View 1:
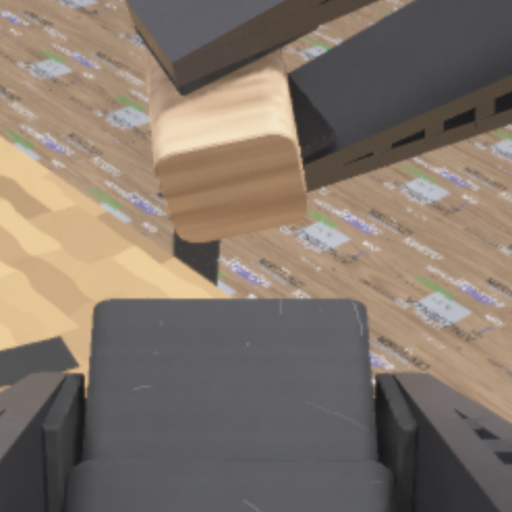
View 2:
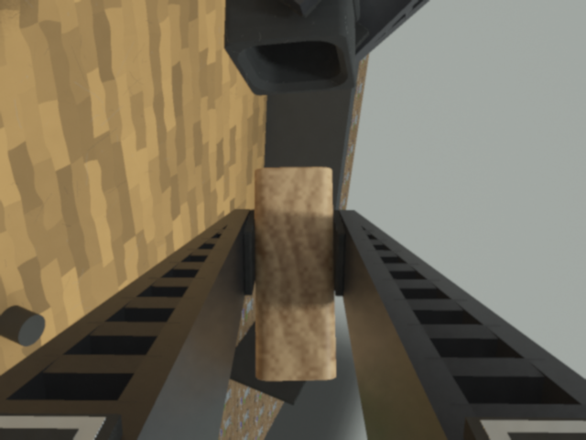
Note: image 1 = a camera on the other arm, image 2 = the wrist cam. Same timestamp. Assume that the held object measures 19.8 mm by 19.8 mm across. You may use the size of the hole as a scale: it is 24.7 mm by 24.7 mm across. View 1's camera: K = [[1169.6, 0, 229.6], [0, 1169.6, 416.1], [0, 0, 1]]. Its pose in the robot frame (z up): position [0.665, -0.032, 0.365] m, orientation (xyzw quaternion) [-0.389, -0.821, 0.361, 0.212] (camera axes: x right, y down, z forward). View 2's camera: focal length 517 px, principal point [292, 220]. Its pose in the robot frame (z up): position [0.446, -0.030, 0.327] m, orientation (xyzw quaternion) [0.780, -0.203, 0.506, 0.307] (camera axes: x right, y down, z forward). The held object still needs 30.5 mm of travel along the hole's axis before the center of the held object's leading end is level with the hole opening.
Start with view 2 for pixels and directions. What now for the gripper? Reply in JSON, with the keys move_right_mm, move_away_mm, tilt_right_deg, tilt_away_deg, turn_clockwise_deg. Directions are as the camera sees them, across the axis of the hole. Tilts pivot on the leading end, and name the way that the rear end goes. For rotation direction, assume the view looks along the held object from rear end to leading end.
{"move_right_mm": 0.2, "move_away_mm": 0.6, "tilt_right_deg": -1, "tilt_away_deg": -6, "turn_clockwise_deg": -11}
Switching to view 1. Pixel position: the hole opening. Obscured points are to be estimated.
[230, 372]
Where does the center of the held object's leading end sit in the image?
[234, 191]
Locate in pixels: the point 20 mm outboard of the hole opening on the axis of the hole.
[230, 249]
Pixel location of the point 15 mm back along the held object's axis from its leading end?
[224, 114]
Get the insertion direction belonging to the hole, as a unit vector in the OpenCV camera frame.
[0.00, 0.86, -0.51]
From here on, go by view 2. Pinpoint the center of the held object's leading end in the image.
[293, 173]
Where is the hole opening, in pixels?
[294, 69]
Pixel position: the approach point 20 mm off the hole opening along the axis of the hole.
[294, 137]
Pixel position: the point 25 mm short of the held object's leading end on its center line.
[294, 267]
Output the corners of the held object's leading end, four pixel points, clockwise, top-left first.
[253, 167], [332, 166], [327, 179], [258, 180]
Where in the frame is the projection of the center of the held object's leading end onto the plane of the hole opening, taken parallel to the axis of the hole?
[293, 68]
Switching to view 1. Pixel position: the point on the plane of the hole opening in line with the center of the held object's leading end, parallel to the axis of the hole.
[234, 372]
